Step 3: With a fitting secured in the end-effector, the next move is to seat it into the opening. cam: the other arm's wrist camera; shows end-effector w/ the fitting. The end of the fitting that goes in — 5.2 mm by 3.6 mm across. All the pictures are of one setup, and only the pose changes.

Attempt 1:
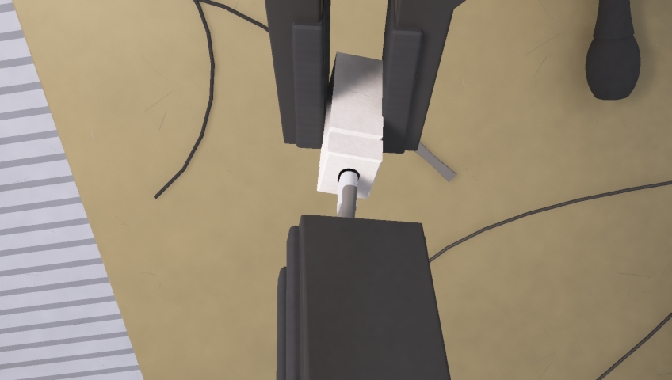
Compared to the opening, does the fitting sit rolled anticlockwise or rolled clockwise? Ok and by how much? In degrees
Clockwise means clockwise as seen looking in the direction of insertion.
0°

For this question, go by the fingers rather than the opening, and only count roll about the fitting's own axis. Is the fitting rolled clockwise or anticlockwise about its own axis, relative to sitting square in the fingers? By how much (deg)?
0°

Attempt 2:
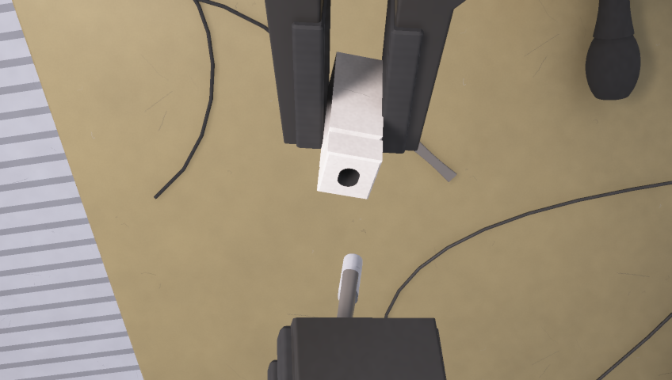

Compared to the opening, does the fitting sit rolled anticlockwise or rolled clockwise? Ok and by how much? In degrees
anticlockwise, 10°

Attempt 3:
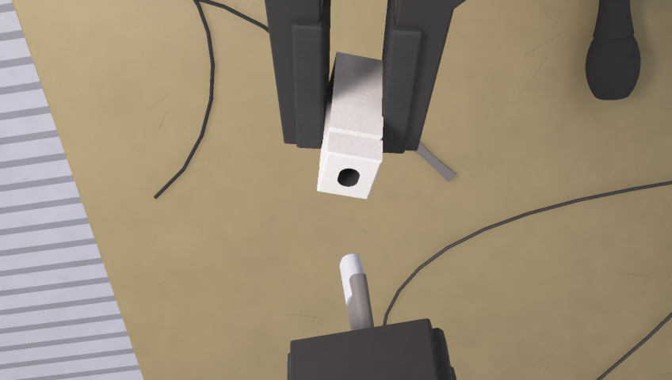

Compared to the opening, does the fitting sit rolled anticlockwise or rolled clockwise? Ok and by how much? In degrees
0°

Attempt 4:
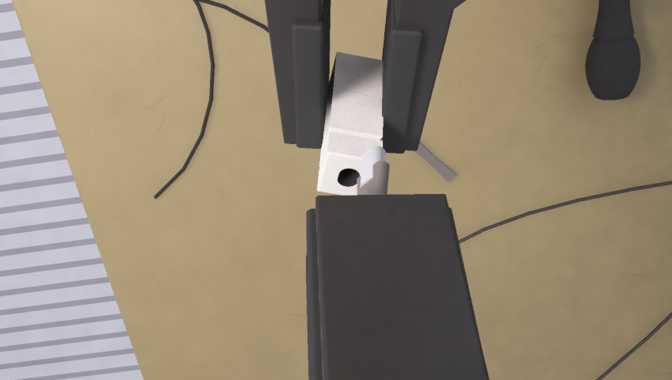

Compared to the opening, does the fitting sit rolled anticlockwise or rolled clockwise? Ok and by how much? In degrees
clockwise, 23°

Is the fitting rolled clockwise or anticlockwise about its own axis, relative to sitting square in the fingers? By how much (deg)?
clockwise, 31°

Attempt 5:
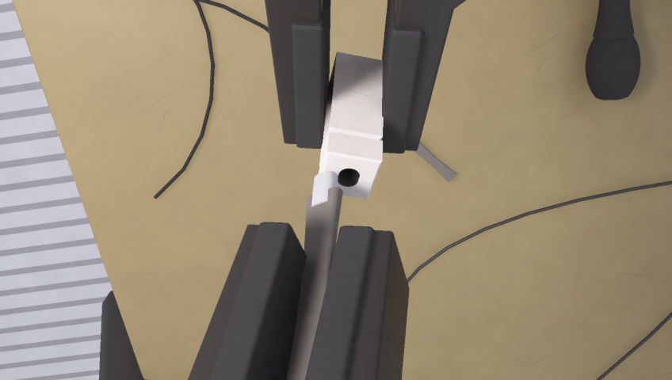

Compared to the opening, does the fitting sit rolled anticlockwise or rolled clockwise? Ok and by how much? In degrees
clockwise, 45°

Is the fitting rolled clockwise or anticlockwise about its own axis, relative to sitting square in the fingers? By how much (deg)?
anticlockwise, 22°

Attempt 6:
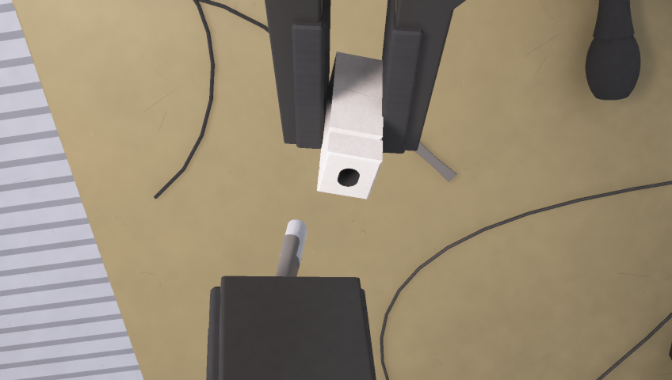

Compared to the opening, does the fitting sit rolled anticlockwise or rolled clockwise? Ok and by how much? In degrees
anticlockwise, 12°

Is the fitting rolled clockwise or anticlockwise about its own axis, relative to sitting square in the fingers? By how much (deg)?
anticlockwise, 13°

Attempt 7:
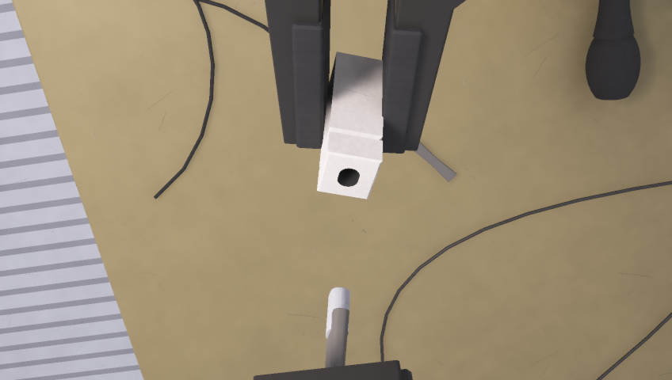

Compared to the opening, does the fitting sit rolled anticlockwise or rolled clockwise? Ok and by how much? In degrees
0°

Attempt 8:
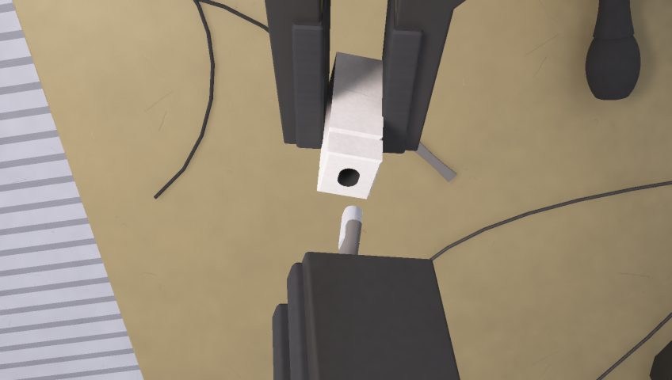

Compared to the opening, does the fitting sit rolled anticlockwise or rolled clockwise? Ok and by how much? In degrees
clockwise, 4°

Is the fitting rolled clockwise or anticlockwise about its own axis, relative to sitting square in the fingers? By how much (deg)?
0°
